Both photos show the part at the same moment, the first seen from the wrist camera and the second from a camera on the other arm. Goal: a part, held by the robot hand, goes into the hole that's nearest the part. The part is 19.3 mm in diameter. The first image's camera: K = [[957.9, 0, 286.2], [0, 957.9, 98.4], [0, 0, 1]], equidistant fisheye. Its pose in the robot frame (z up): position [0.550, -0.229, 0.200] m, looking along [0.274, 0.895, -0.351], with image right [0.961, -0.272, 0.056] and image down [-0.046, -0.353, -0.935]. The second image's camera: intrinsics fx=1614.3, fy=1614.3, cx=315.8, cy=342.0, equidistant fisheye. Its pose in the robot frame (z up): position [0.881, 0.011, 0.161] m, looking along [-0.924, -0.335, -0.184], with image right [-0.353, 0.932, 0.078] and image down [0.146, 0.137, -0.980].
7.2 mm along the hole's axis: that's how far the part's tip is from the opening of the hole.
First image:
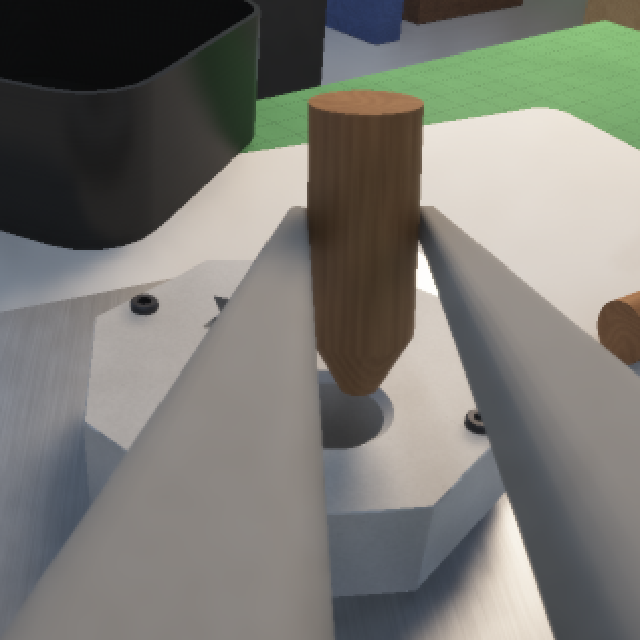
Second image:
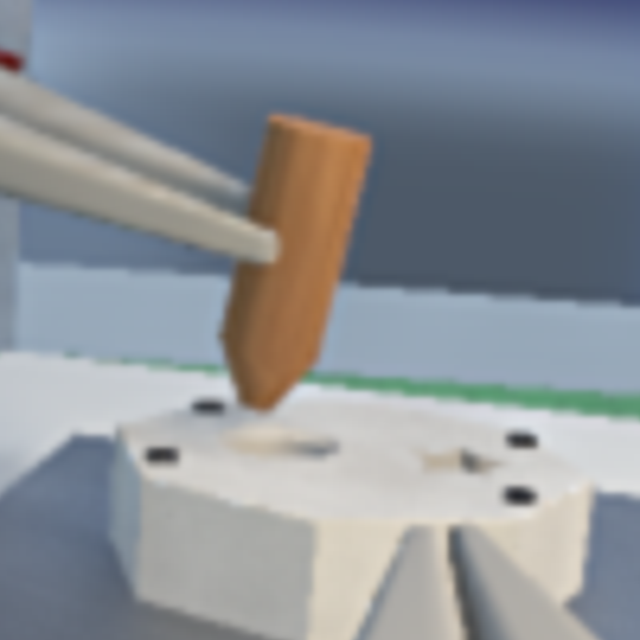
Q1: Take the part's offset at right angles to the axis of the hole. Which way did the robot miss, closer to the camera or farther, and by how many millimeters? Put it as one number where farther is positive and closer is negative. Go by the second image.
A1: -2.1 mm

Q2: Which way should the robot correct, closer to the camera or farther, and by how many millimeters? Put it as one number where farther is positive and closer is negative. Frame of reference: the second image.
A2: +2.1 mm

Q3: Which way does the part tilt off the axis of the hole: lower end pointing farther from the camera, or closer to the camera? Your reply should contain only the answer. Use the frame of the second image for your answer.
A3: Farther

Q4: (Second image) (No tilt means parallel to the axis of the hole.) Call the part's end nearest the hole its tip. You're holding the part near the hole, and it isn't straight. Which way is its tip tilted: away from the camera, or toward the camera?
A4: away

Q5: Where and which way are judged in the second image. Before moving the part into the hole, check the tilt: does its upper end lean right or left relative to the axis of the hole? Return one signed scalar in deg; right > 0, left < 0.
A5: 9

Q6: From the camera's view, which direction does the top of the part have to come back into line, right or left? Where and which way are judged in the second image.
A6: Left

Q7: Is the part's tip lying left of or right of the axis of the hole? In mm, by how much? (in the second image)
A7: Left, 4.6 mm

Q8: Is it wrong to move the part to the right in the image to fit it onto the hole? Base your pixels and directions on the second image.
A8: No
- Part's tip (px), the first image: [358, 386]
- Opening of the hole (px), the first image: [330, 407]
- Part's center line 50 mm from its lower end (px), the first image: [365, 121]
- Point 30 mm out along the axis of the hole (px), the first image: [343, 273]
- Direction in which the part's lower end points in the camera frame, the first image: [0.00, 0.98, 0.21]
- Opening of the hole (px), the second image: [277, 441]
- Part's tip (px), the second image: [255, 405]
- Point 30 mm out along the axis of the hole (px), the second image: [289, 286]
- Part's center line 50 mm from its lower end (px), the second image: [316, 147]
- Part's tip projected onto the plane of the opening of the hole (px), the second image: [252, 442]
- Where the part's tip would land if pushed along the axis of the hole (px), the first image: [354, 416]

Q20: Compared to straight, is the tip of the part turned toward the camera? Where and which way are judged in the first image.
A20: Yes

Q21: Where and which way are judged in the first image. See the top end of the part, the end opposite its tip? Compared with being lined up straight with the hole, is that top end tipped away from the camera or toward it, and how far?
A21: Away from the camera, 8 degrees.

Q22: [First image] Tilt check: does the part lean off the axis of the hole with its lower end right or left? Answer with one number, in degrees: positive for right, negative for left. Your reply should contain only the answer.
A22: 4

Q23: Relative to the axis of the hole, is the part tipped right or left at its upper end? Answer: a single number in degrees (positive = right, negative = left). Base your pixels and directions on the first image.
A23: -4
